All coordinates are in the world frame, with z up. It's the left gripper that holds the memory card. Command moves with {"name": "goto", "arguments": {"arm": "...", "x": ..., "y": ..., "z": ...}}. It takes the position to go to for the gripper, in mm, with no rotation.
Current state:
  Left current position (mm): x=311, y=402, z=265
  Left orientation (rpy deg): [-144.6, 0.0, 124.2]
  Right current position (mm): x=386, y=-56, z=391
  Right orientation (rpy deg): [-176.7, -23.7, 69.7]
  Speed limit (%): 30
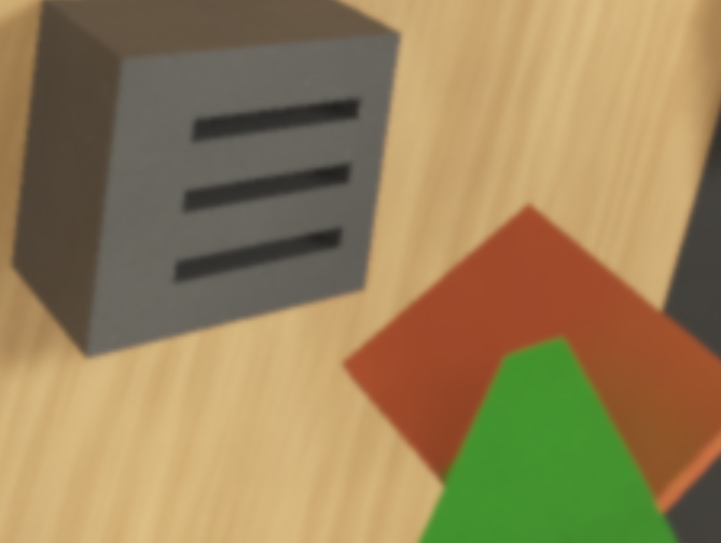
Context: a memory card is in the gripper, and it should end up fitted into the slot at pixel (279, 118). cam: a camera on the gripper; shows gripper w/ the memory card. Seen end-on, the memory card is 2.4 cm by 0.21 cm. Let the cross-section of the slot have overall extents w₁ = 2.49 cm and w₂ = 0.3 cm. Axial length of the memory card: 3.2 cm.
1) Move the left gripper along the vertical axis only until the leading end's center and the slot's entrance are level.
{"name": "goto", "arguments": {"arm": "left", "x": 311, "y": 402, "z": 219}}
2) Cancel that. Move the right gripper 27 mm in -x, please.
{"name": "goto", "arguments": {"arm": "right", "x": 359, "y": -56, "z": 391}}
